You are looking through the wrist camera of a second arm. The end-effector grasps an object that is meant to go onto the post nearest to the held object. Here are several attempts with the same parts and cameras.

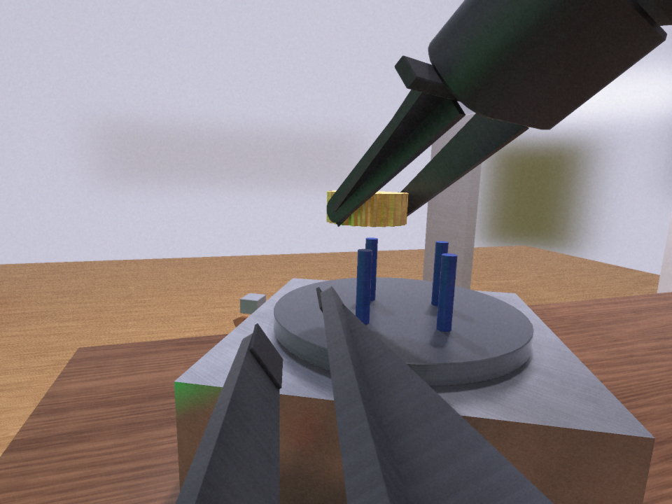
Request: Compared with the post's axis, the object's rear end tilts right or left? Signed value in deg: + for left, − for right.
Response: 0
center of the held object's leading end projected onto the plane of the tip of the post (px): (365, 250)

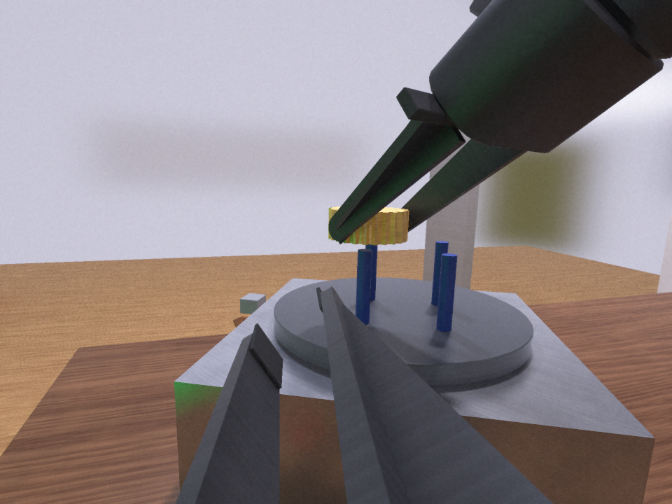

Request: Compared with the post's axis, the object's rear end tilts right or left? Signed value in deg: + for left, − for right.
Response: 0
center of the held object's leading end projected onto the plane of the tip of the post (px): (367, 250)

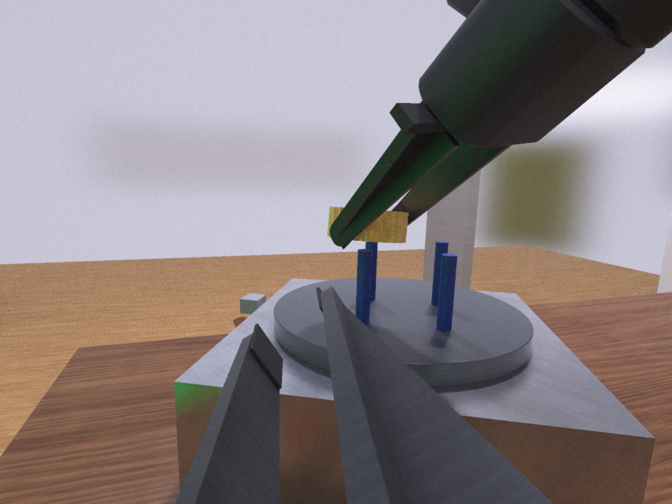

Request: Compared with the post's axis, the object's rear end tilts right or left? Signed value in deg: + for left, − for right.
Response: -3
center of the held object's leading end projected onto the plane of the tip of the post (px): (365, 249)

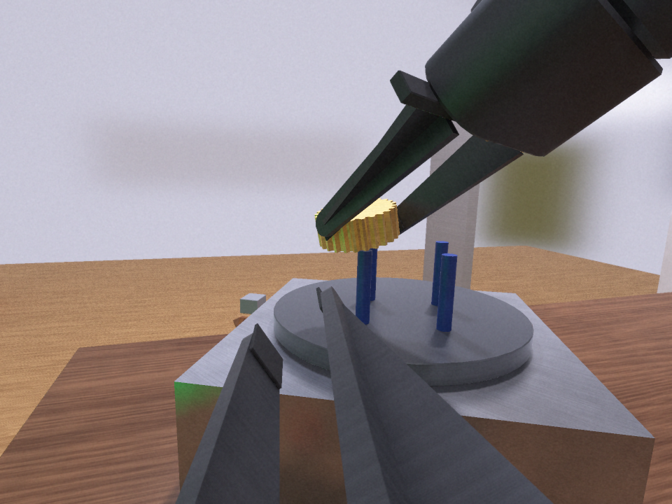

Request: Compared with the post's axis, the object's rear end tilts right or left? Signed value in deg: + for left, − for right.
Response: +10
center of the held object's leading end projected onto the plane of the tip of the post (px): (358, 251)

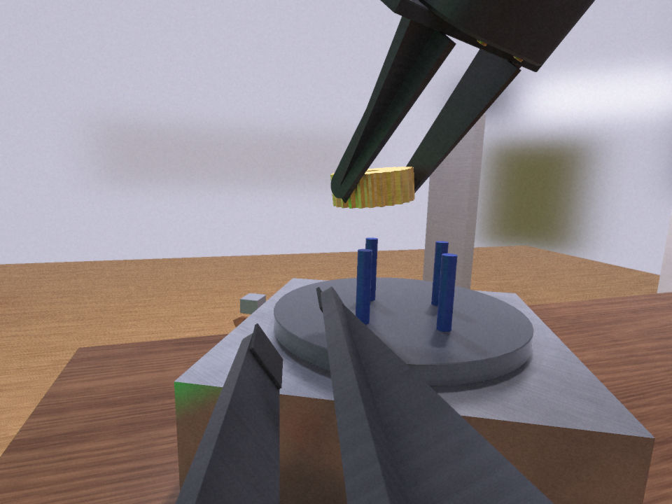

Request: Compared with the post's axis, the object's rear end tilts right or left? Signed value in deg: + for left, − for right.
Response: +6
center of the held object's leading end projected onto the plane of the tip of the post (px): (371, 251)

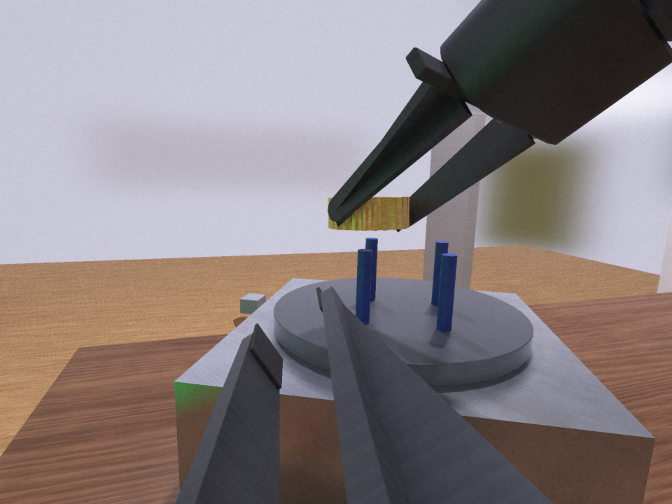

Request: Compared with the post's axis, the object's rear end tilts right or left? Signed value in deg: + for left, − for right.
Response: +2
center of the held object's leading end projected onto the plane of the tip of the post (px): (367, 250)

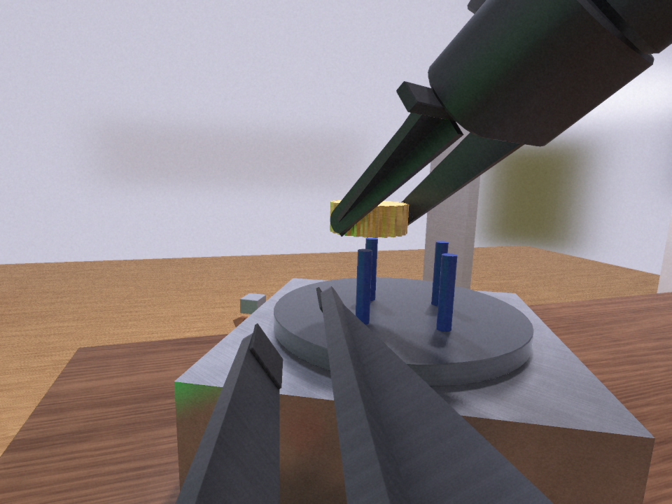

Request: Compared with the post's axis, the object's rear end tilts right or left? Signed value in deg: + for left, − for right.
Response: 0
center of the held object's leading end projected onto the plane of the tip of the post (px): (367, 248)

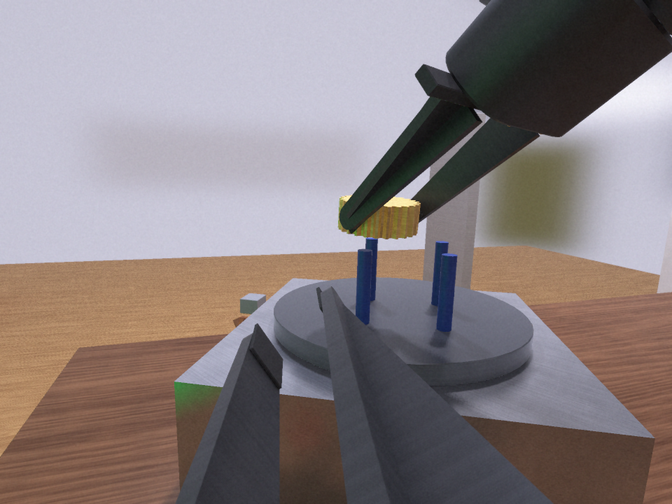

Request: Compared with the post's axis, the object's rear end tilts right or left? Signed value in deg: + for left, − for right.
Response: -2
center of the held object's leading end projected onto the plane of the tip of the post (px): (376, 250)
